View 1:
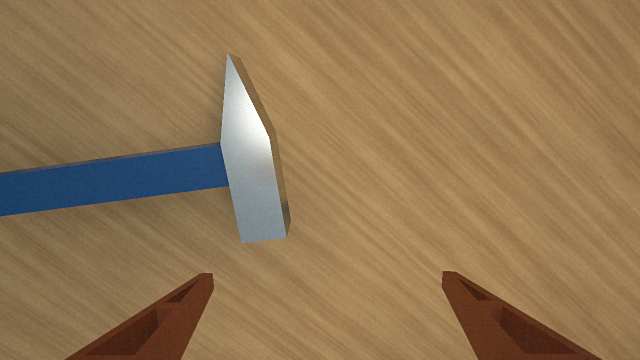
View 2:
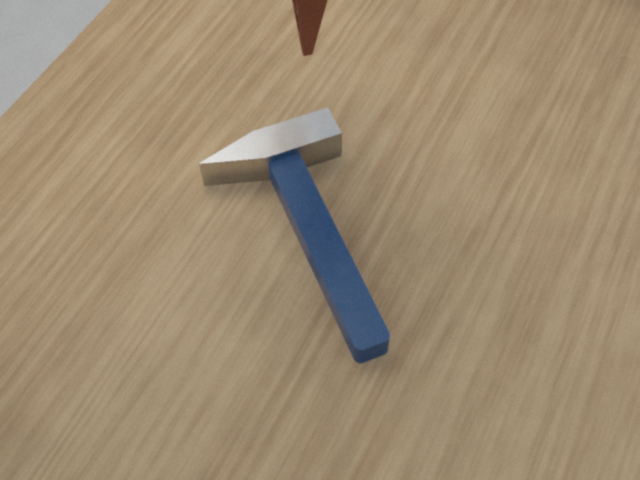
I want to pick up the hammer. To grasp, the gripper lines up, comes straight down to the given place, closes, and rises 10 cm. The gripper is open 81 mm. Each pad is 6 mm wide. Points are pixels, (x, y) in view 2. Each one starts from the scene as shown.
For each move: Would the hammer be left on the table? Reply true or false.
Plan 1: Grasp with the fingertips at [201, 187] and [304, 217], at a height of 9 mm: true
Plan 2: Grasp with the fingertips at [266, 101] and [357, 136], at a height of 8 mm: true
